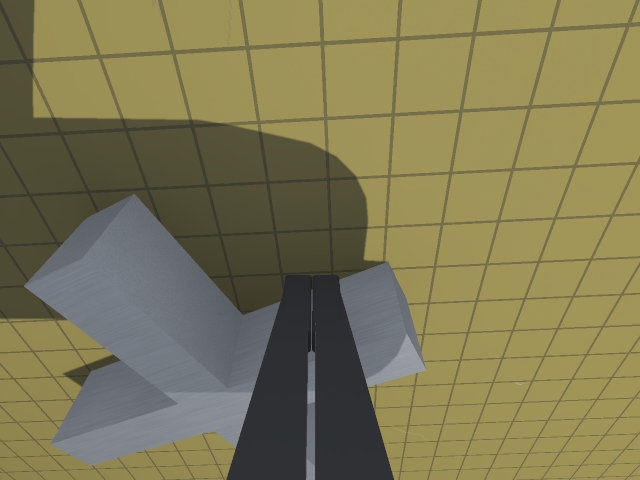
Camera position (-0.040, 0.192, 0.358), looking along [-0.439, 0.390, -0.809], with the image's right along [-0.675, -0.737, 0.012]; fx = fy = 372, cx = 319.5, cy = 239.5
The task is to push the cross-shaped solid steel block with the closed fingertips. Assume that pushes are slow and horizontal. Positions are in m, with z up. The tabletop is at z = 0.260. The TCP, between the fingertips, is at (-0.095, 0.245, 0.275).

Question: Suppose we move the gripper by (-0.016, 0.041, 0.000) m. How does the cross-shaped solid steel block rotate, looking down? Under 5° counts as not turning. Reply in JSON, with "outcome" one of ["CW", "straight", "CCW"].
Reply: {"outcome": "CW"}

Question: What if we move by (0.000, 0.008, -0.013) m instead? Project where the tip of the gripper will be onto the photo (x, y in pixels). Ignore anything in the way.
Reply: (294, 271)
